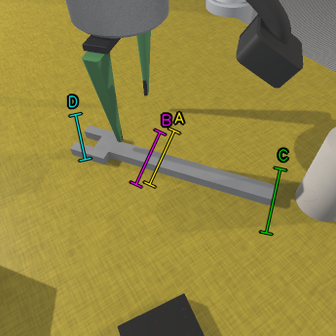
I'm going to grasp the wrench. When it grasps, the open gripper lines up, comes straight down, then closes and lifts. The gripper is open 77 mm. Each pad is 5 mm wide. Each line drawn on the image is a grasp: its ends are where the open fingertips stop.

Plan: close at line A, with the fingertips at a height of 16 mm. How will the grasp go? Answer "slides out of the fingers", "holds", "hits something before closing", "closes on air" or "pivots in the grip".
closes on air
